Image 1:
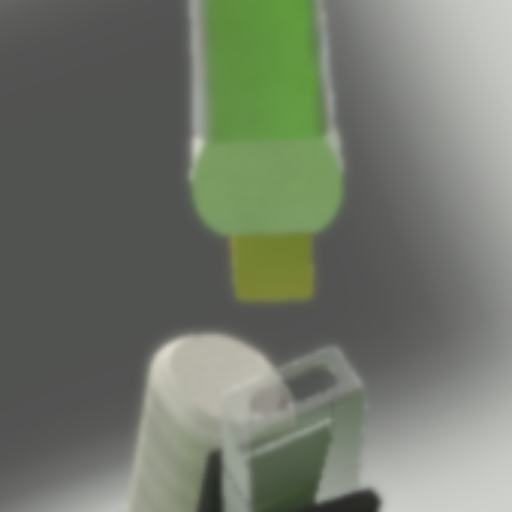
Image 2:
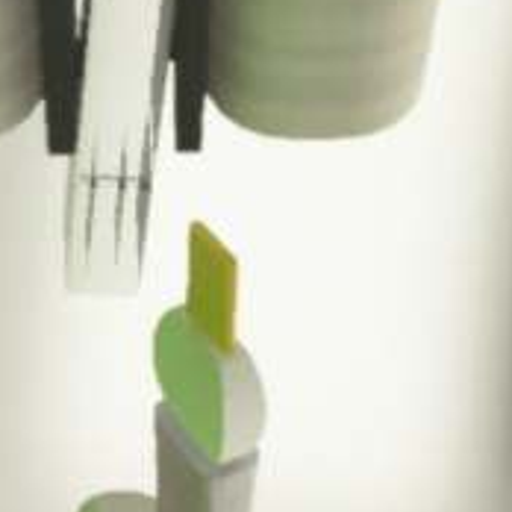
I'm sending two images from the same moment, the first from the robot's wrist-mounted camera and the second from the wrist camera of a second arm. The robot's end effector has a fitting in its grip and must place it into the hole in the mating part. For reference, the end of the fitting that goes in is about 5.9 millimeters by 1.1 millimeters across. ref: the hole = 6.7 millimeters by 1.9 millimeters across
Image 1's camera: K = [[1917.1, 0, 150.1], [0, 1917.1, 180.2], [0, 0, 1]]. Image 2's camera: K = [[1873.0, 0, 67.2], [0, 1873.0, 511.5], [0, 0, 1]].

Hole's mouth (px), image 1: [293, 389]
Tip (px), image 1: [274, 295]
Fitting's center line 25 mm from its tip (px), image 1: [258, 36]
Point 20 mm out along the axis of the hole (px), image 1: [297, 209]
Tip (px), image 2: [213, 241]
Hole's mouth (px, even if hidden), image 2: [100, 252]
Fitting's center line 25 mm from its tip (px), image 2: [203, 497]
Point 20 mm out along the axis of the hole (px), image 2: [77, 464]
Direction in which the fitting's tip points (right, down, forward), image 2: [-0.02, -0.69, -0.73]
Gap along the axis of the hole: 0.7 mm
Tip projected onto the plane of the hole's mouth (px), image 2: [215, 234]
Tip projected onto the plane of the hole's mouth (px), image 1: [274, 301]
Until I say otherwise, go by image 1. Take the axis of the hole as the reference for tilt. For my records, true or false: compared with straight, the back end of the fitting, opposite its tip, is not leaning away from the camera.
False
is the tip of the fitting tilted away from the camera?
no
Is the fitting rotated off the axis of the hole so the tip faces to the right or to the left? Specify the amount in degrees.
Right, 3°
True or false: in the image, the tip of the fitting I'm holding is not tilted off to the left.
True
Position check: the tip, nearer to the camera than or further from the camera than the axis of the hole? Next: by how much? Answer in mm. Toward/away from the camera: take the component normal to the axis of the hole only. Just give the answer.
Further, 8.1 mm
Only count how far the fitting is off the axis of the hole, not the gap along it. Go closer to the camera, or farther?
Closer.
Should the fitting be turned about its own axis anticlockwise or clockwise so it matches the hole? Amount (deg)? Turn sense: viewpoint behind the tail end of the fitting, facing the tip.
Anticlockwise, 27°
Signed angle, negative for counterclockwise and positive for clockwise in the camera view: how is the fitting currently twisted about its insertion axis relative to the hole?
27°
